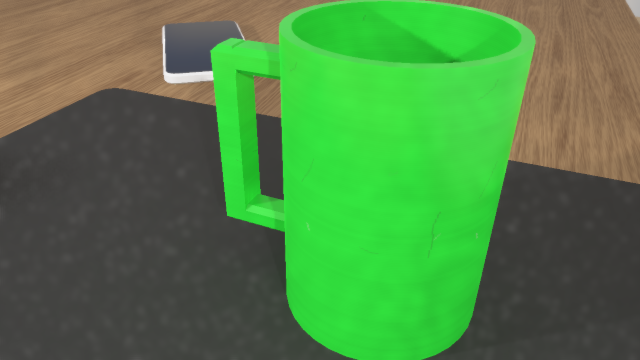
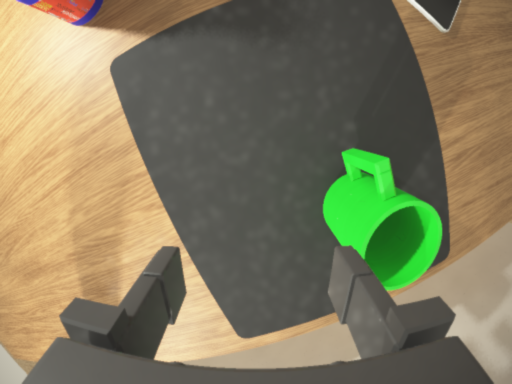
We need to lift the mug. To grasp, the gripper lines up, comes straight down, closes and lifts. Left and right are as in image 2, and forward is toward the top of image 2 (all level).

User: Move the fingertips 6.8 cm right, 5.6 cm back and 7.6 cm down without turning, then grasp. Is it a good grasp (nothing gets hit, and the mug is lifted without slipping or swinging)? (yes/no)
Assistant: no
